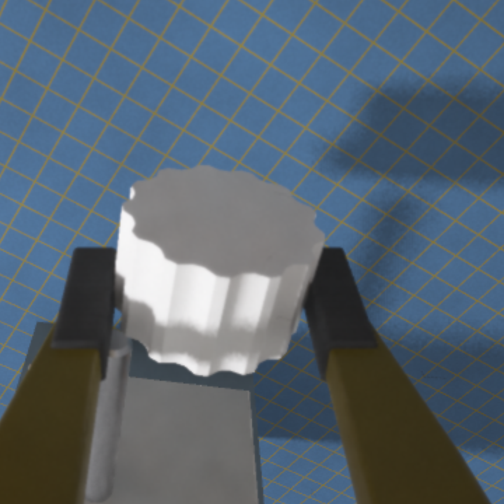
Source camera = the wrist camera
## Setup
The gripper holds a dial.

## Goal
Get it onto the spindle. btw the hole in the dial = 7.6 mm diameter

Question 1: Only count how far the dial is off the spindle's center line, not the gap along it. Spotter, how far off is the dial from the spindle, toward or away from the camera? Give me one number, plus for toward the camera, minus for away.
-5.3 mm
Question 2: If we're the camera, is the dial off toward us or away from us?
away from us
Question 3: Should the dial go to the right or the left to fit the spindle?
It should go to the left.
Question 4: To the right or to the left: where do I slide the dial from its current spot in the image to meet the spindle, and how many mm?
To the left, 15.8 mm
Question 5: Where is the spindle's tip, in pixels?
(113, 339)
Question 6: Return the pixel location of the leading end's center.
(204, 307)
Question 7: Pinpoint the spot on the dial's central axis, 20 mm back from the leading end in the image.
(223, 218)
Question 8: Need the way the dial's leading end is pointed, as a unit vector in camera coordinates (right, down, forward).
[-0.14, 0.82, 0.56]
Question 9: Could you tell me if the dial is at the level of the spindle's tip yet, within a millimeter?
no
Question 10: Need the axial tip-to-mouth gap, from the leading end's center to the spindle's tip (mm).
6.6 mm
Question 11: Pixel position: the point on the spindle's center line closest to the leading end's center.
(116, 312)
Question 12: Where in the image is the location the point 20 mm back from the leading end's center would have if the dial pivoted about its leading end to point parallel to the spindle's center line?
(223, 218)
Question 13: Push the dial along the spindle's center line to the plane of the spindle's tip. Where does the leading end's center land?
(199, 333)
